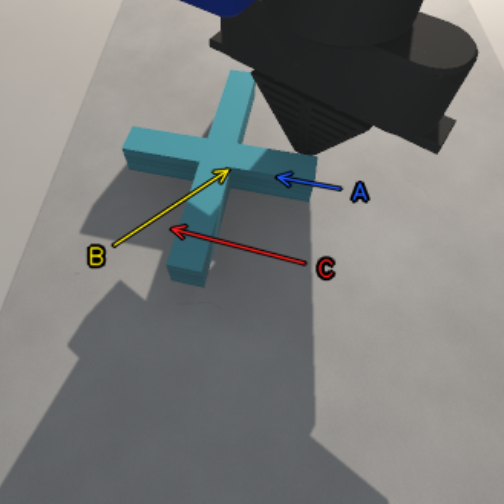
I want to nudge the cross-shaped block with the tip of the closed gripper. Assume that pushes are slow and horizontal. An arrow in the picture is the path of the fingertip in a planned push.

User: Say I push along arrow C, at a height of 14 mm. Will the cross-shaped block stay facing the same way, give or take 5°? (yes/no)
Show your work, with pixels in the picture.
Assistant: The push goes from [304, 263] to [172, 229].
In the picture, it goes mostly left.
The center of mass is at [219, 163].
The push's line passes below the center of mass.
Pushing left, below the center of mass, turns it clockwise.
Answer: no
